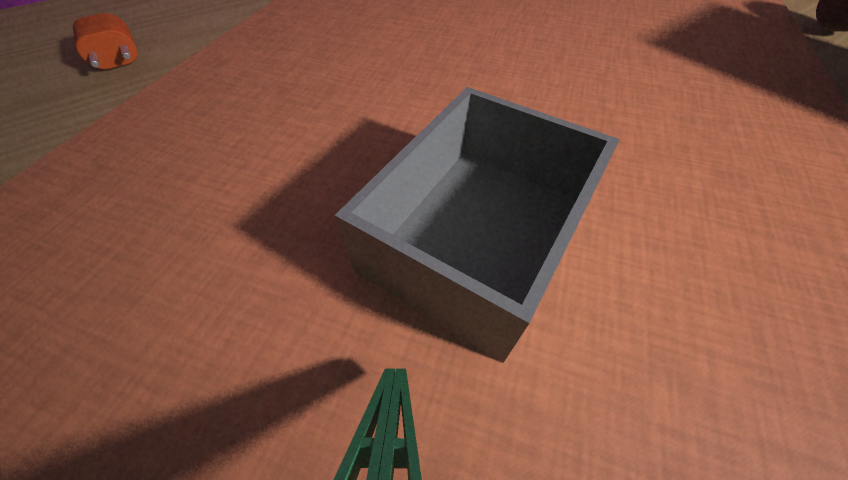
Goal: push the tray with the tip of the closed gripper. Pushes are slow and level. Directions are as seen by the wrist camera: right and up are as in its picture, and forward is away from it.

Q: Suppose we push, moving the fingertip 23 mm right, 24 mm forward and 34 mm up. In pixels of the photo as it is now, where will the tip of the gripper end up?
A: (457, 265)

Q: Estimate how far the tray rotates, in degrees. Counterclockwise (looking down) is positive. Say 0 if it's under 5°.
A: 0

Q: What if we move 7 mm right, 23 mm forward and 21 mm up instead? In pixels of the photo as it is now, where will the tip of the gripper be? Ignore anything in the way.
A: (417, 299)

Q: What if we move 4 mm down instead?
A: (395, 388)

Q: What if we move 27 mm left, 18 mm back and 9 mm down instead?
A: (291, 434)

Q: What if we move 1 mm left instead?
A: (392, 375)

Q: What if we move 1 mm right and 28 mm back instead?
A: (390, 419)
